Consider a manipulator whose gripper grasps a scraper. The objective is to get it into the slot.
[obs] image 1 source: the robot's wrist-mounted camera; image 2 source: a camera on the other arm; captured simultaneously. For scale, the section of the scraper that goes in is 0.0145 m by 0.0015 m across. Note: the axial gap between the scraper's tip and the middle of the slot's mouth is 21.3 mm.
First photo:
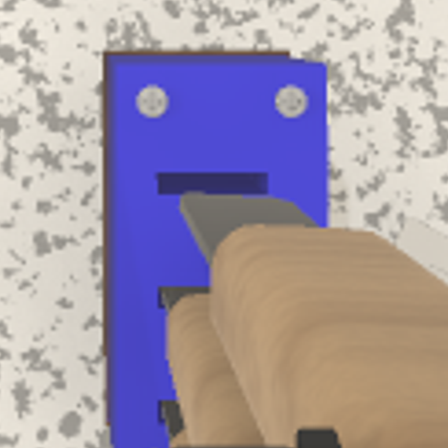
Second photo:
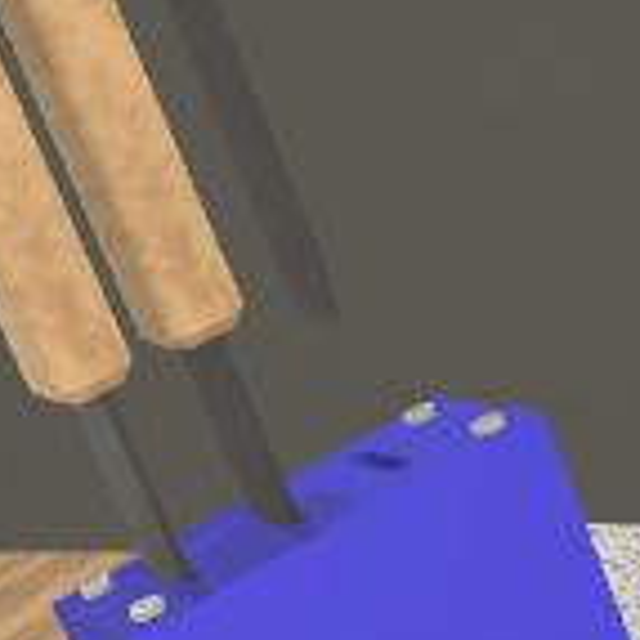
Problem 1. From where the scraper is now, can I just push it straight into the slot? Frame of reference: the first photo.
No. Roll the scraper 3° counterclockwise, as seen from its rear end. Then push it straight in.
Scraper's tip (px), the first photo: [229, 197]
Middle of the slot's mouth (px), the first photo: [212, 183]
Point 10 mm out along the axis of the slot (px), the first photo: [218, 191]
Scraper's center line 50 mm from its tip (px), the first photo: [278, 257]
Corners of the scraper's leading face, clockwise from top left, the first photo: [186, 192], [272, 196], [272, 202], [186, 198]
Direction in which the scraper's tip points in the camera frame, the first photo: [0.00, 0.08, 1.00]
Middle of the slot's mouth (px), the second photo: [377, 461]
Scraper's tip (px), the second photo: [322, 318]
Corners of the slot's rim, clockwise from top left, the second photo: [342, 461], [362, 450], [414, 460], [393, 472]
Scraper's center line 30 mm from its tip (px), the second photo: [235, 107]
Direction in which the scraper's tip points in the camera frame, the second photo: [0.37, 0.88, 0.28]
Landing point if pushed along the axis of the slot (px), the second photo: [381, 460]
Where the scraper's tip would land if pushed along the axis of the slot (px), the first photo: [214, 180]
